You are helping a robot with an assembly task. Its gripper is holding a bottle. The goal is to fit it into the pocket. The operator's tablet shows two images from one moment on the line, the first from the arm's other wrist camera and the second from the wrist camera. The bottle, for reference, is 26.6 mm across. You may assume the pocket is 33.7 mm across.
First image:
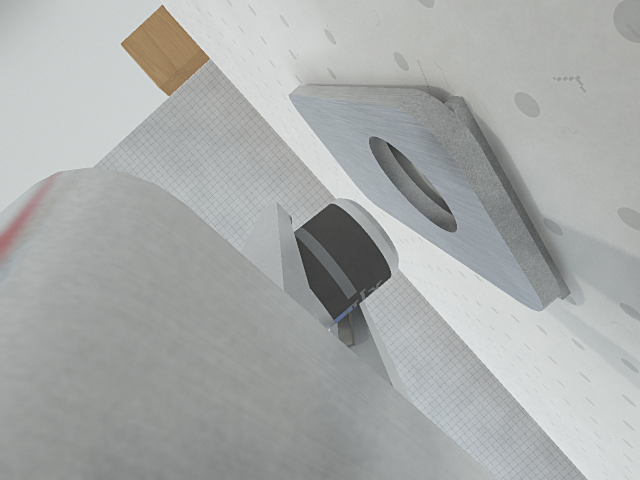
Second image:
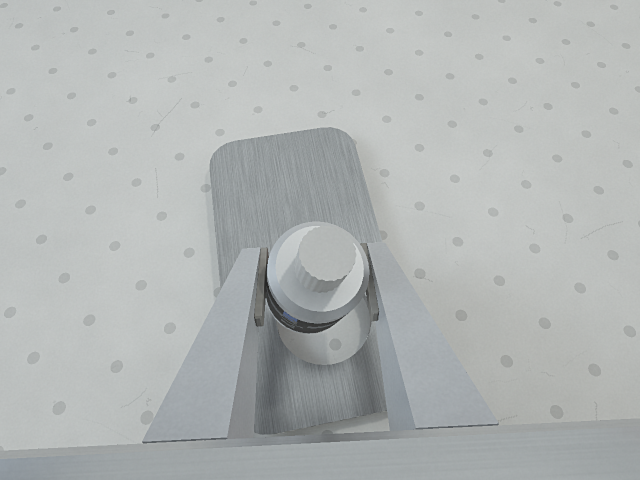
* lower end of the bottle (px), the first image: (371, 231)
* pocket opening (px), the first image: (411, 185)
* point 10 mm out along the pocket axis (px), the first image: (382, 210)
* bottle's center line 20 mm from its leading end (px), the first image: (316, 275)
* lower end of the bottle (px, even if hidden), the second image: (306, 293)
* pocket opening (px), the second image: (323, 315)
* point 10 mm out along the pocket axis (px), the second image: (323, 307)
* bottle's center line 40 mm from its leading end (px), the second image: (326, 255)
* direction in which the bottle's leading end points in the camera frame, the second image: [-0.14, 0.33, 0.93]
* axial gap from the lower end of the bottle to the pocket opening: 15.5 mm
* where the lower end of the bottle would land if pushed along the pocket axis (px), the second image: (308, 306)
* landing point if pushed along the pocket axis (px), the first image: (412, 194)
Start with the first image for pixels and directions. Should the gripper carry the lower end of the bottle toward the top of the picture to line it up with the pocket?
yes
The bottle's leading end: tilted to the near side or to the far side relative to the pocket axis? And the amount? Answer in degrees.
far side, 10°
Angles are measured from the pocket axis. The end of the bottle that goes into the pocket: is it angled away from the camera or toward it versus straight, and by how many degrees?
Away from the camera, 10°
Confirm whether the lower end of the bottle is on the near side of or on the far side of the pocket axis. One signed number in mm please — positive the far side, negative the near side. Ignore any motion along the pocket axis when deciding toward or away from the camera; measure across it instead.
6.0
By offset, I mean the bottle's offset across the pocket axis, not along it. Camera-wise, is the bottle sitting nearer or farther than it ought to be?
farther
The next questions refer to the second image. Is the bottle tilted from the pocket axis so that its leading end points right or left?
left
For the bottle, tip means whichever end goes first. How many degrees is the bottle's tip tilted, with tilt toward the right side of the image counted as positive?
-8°
